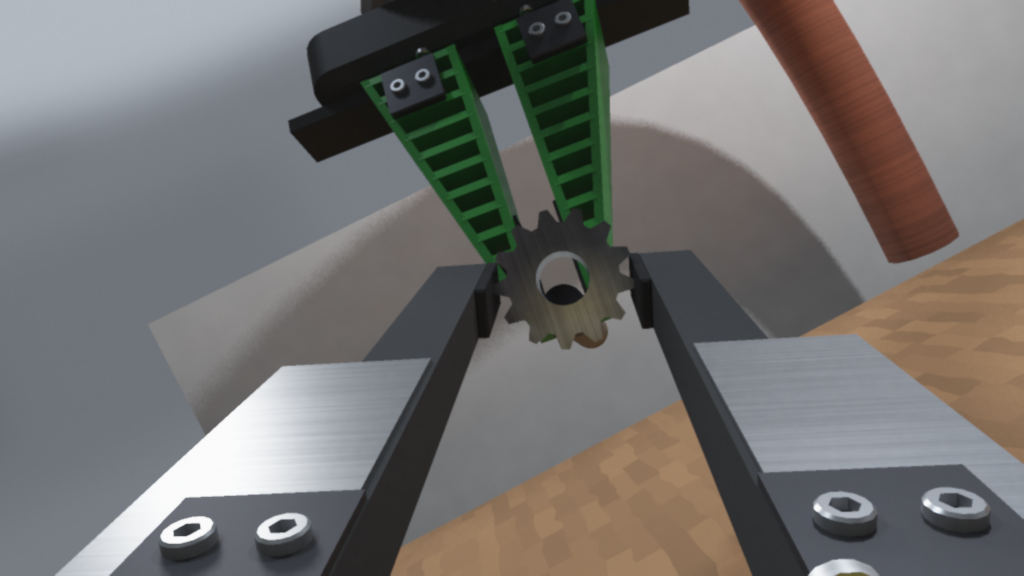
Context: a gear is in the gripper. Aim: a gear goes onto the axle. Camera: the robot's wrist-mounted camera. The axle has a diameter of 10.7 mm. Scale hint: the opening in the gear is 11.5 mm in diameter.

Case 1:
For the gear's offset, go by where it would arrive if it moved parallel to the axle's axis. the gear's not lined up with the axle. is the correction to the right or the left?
to the left
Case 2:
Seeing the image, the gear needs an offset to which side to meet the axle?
The left
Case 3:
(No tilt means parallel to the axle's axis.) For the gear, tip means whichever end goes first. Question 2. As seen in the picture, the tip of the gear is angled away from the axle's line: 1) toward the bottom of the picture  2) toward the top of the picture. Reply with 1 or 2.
2
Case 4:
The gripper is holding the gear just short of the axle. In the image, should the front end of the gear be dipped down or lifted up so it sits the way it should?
down
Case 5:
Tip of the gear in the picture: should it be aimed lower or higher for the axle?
lower
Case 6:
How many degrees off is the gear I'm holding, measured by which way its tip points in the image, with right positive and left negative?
-4°
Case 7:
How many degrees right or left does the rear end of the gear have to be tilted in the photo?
4° left.
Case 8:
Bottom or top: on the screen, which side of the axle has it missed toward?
top
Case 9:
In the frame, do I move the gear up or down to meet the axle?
down
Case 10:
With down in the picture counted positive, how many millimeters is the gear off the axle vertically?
-5.2 mm
